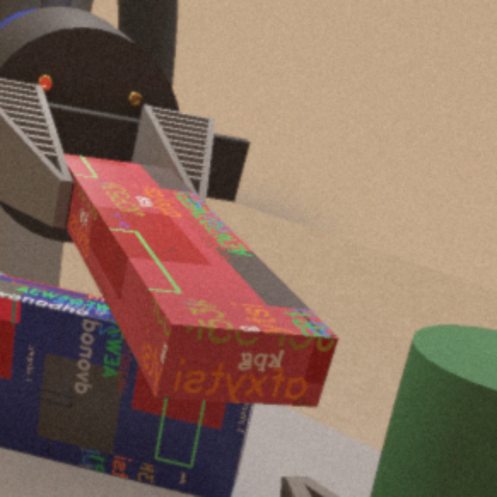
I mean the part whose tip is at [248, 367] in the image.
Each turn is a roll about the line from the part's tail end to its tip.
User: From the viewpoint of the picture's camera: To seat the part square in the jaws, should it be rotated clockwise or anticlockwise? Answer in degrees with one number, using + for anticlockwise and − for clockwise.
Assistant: -2

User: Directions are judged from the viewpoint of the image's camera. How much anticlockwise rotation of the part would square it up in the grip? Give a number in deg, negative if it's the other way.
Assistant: -2
